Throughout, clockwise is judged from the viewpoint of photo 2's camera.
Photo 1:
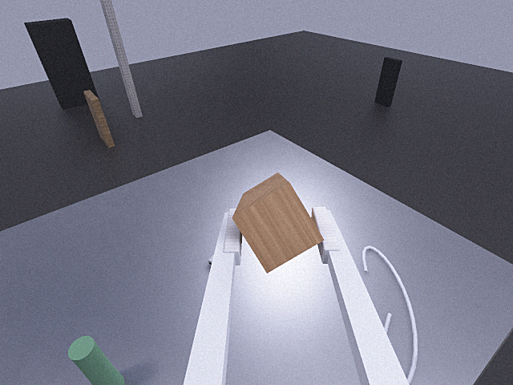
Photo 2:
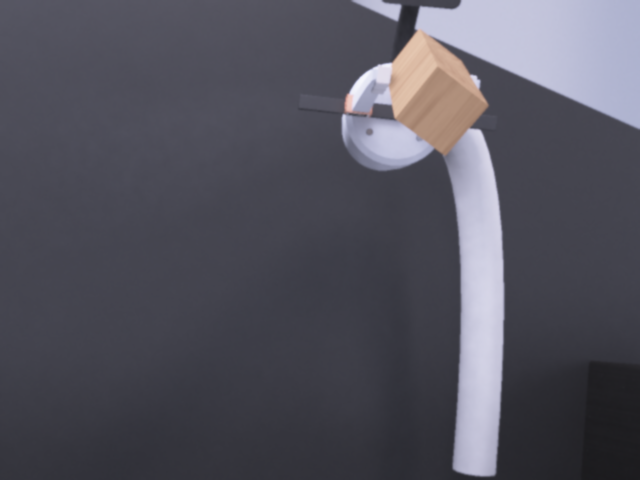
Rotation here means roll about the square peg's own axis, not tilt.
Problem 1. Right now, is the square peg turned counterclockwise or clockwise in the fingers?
Clockwise

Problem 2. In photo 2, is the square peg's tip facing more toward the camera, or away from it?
Toward

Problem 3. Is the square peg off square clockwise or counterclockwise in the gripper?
Clockwise
